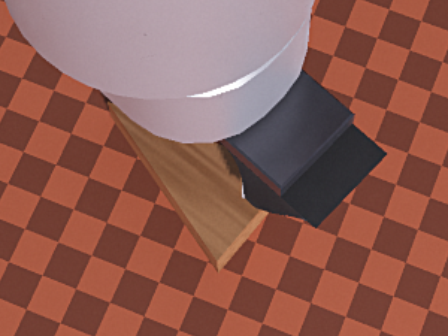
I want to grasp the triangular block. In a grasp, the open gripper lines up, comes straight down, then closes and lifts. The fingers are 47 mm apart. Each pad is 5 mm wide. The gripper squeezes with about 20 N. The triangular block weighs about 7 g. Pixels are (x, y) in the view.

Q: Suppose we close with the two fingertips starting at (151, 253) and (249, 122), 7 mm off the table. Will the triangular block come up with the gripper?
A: Yes
